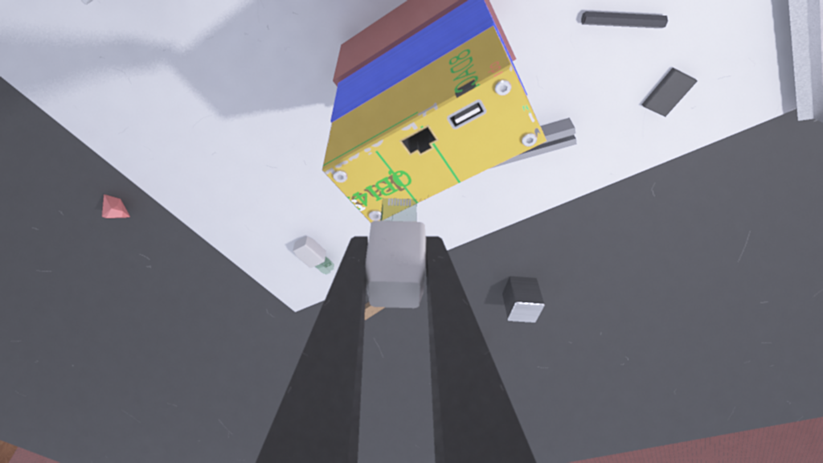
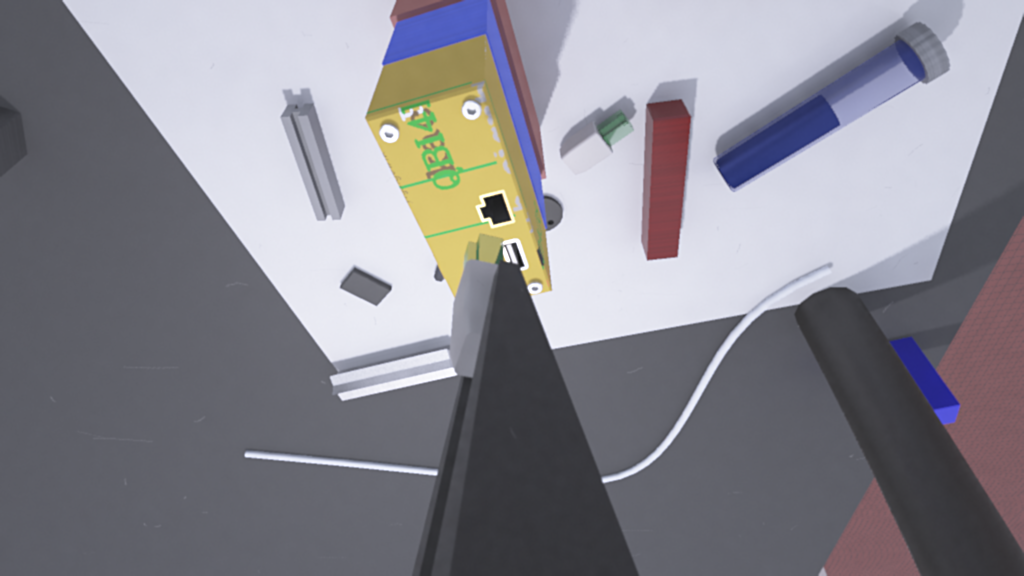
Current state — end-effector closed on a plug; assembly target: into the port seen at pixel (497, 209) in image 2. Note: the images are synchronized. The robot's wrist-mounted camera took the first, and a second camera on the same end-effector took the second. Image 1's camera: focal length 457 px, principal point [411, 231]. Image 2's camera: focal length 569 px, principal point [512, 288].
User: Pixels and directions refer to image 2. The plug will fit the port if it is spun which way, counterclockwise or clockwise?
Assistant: counterclockwise

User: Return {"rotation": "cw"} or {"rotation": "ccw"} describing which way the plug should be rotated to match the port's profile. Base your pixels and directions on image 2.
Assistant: {"rotation": "ccw"}

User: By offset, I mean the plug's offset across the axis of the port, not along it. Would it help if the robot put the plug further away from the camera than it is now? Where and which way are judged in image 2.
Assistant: Yes

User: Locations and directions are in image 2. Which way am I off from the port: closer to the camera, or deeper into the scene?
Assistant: Closer to the camera.

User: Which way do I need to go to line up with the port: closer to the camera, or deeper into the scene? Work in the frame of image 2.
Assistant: Deeper into the scene.

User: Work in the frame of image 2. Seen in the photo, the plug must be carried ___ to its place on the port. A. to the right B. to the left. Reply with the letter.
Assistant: A

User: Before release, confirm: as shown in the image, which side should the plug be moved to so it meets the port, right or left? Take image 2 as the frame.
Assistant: Right

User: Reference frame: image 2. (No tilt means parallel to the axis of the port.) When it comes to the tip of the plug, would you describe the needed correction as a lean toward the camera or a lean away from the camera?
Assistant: Toward
